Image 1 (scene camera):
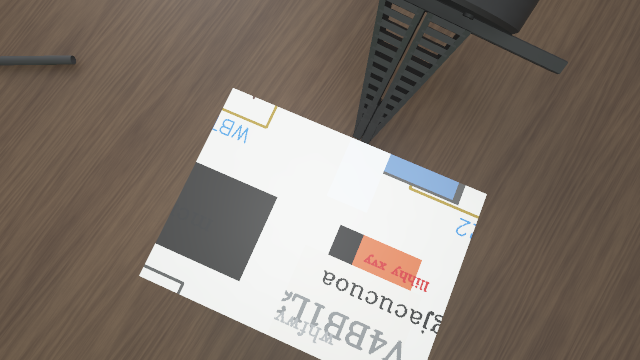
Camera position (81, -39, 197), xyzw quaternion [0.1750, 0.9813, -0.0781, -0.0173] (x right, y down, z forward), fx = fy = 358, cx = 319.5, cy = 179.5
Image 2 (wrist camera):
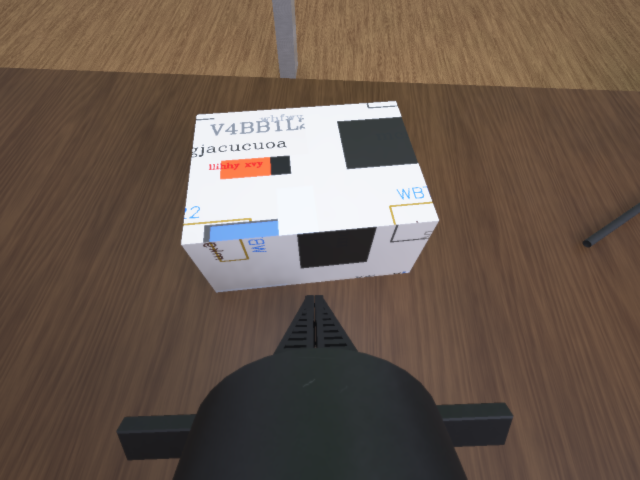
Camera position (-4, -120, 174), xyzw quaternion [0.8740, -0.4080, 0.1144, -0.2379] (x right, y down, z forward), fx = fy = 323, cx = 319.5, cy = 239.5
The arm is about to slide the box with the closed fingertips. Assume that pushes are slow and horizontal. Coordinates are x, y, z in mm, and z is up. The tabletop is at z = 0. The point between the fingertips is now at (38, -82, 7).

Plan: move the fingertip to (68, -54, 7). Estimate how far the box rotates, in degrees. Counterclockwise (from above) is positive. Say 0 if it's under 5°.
0

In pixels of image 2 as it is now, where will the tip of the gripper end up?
(310, 241)

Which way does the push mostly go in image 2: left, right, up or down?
up

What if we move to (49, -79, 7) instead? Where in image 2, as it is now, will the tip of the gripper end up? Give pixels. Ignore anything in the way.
(322, 290)

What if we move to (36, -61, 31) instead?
(277, 269)

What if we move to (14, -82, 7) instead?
(282, 344)
